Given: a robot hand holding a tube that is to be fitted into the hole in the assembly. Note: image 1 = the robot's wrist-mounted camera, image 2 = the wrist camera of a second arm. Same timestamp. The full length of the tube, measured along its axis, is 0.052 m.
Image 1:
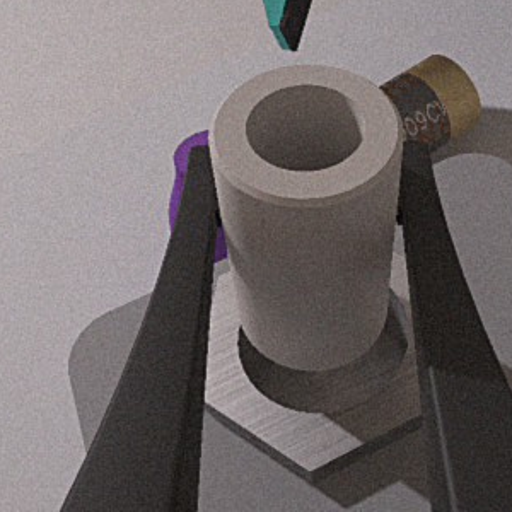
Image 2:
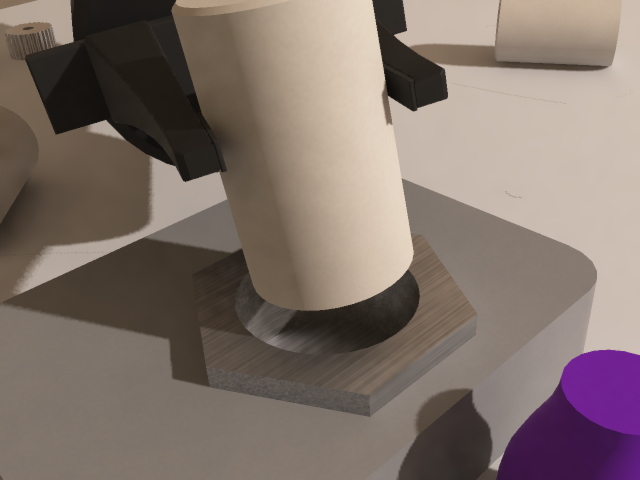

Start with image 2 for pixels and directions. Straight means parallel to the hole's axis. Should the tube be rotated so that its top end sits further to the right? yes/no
yes
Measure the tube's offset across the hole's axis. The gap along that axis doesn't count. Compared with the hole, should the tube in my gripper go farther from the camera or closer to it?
It should go farther from the camera.
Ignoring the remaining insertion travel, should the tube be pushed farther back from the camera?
Yes.
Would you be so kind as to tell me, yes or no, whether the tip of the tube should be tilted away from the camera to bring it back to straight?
Yes
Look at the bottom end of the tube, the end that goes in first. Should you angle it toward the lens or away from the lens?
away
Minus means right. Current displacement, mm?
-1.3 mm
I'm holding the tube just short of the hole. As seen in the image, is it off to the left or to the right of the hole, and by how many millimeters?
To the right, 1.3 mm
